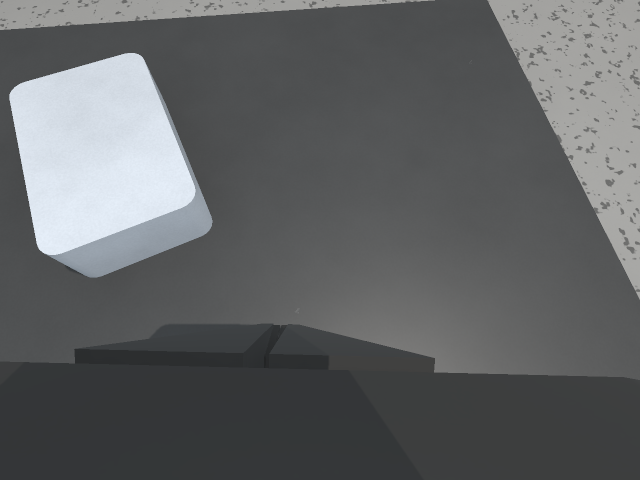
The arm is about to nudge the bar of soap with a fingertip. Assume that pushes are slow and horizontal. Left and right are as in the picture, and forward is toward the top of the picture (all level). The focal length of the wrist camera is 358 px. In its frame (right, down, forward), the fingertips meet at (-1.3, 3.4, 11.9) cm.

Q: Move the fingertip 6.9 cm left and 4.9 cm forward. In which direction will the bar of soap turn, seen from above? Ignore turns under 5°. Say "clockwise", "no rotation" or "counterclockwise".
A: clockwise
